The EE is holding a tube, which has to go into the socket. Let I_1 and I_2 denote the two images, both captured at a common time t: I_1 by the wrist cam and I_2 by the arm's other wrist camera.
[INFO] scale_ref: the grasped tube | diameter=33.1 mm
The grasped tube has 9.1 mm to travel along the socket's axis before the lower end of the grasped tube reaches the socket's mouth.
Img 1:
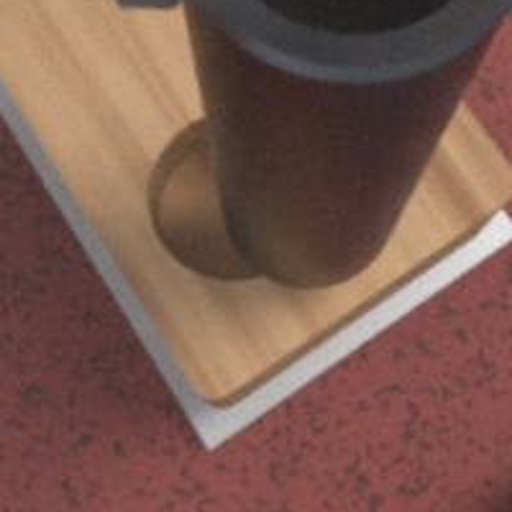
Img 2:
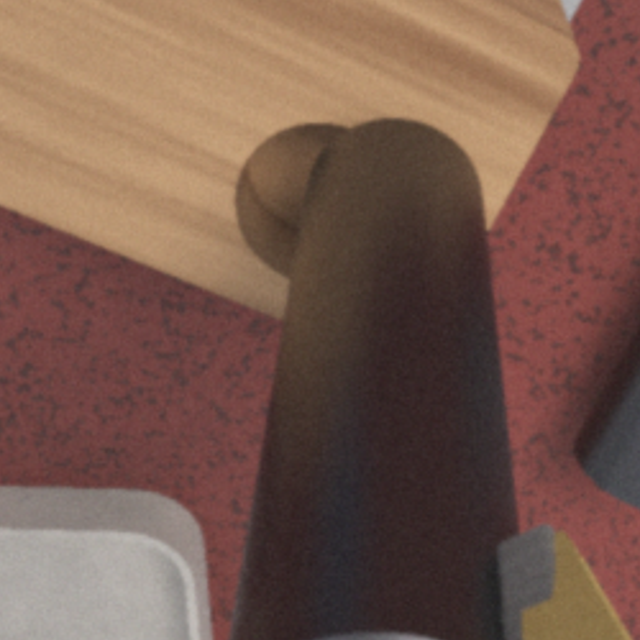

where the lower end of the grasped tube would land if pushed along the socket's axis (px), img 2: (394, 185)
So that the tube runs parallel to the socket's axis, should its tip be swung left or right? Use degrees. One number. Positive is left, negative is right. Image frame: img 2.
0.0
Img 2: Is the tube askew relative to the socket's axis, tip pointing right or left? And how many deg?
0.0 degrees
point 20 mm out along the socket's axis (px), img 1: (232, 171)
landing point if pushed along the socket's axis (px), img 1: (308, 210)
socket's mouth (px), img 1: (235, 194)
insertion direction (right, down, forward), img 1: [-0.07, 0.33, 0.94]
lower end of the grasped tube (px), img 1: (310, 200)
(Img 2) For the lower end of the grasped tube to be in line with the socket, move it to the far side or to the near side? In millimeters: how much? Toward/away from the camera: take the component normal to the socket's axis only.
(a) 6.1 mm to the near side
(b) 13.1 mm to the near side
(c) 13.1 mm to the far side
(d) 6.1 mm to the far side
d
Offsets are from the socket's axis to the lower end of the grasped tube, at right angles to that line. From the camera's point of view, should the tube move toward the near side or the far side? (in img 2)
Toward the far side.
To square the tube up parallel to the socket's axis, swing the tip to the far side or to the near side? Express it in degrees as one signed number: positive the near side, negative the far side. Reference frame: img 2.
0.0
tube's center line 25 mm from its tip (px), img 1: (314, 171)
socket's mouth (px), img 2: (322, 207)
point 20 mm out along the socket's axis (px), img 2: (316, 254)
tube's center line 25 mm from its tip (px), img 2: (392, 266)
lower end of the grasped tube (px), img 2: (394, 205)
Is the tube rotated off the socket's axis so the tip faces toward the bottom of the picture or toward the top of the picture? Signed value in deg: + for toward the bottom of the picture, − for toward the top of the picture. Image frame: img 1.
0.0
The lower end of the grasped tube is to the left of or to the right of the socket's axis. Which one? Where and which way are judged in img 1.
right
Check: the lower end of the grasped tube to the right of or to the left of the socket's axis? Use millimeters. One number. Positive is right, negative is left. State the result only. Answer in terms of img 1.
14.4
